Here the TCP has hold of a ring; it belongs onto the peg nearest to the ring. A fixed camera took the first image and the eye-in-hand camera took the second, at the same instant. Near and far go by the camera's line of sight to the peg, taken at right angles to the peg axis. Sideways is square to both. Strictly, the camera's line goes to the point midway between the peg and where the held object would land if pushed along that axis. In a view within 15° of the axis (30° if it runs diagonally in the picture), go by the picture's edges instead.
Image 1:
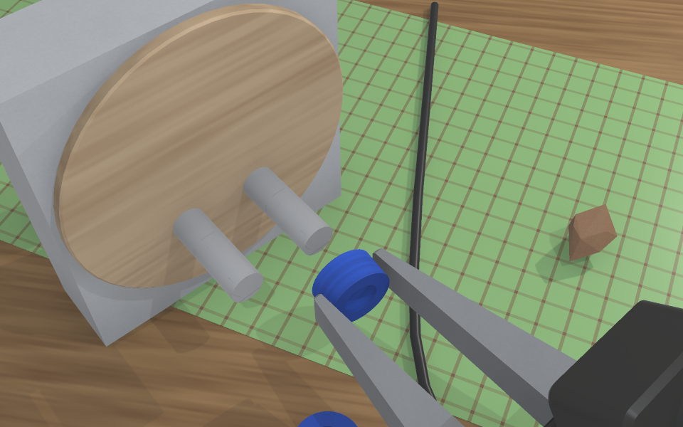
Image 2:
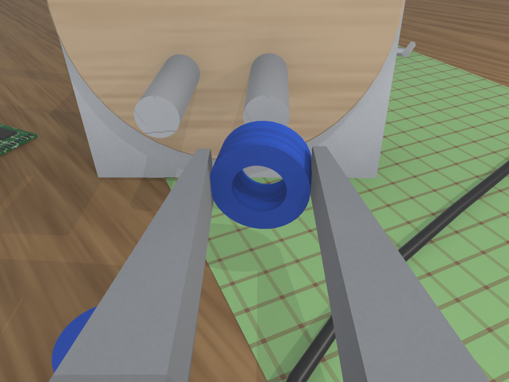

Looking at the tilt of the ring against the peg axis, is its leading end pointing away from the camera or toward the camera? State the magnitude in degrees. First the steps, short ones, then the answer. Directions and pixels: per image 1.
Leading end at (340, 274)
10 mm back along its center line: (356, 293)
If it were straight, that would be at (358, 292)
The difference has a component of 0.5 px toward the camera
At about 1.19 px/mm, that's 0.5 / 1.19 = 0.4 mm
Its rear end leans asin(0.4 / 10) = 2° that way, so its leading end points away from the camera
So: 2° away

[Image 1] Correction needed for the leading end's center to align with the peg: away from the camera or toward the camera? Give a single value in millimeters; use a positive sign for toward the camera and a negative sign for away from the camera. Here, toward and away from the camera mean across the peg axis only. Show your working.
Image 1: leading end at (340, 274), peg at (318, 241)
Image 2: leading end at (265, 162), peg at (266, 117)
Let g be the gap along the axis, d the offset away from image 1's camera, and s the offset downward in image 1
s ≈ 2.9 mm
In image 1 it looks 14.0 mm out along the axis: 0.87 g + 0.49 d = 14.0
In image 2 it looks 12.0 mm out along the axis: 0.42 g + 0.81 d + 0.41 s = 12.0
Solving: g = 12.1 mm, d = 7.1 mm
So: 7.1

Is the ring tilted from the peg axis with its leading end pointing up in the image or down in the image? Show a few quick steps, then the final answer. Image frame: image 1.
Leading end at (340, 274)
10 mm back along its center line: (356, 293)
If it were straight, that would be at (358, 292)
The difference has a component of 2.6 px down in the image
At about 2.85 px/mm, that's 2.6 / 2.85 = 0.9 mm
Its rear end leans asin(0.9 / 10) = 5° that way, so its leading end points up in the image
So: Up
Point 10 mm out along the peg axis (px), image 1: (336, 258)
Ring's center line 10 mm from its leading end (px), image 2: (260, 183)
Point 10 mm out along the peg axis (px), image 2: (265, 133)
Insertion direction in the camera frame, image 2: [0.05, -0.57, 0.82]
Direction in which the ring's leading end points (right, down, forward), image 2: [0.15, -0.57, 0.81]
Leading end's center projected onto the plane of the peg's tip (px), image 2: (266, 141)
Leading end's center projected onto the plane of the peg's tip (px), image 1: (319, 253)
